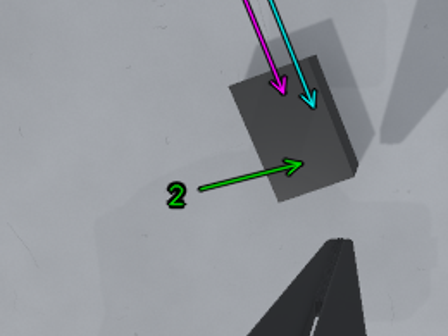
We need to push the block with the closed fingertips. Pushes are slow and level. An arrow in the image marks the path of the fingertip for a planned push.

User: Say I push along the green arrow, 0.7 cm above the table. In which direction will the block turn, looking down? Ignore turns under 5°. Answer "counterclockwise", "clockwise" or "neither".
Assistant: counterclockwise
